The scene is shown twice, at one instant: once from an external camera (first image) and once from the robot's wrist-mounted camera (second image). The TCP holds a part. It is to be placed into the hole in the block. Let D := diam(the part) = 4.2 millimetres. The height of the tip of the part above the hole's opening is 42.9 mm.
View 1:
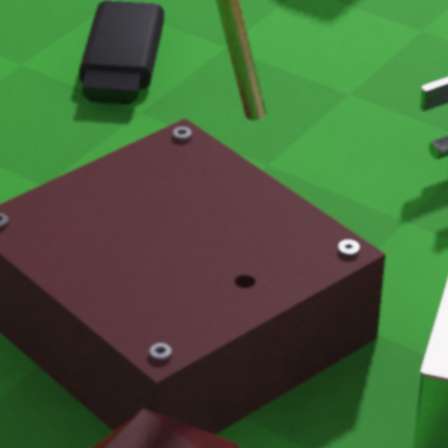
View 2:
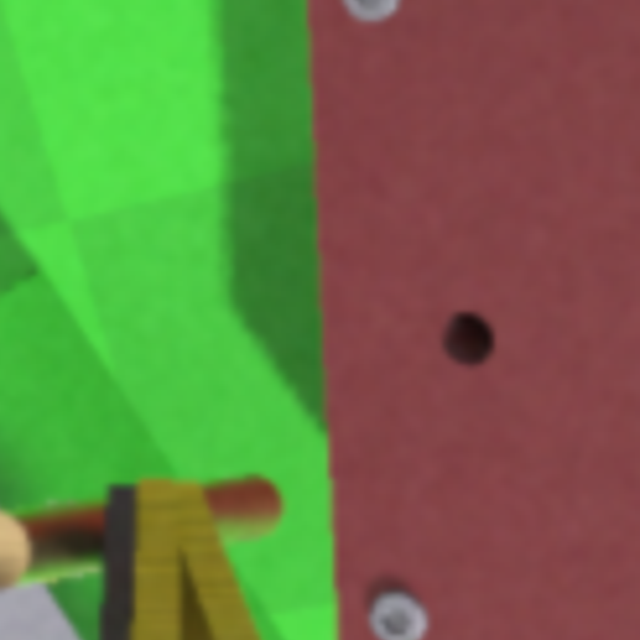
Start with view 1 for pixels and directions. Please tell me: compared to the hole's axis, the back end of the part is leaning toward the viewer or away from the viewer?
toward
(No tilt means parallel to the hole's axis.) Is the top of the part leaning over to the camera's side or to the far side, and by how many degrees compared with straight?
To the camera's side, 10 degrees.
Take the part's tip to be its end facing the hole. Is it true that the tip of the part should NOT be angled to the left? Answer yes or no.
no
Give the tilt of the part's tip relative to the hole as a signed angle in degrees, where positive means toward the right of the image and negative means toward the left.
+12°
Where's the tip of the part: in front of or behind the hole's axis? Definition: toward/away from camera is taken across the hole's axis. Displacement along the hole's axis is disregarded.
in front
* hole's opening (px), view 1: (245, 281)
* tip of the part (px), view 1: (255, 112)
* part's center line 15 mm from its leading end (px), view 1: (240, 54)
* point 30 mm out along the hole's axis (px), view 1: (249, 161)
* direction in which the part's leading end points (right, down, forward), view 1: [0.18, 0.66, 0.73]
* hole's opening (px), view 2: (467, 338)
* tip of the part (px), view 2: (253, 505)
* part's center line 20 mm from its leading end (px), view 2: (143, 525)
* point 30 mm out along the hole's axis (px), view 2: (348, 460)
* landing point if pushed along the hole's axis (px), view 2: (438, 325)
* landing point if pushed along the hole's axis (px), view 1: (249, 288)
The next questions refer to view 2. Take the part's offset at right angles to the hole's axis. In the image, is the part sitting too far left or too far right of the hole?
Left
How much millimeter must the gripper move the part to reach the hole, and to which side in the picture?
2.3 mm to the right
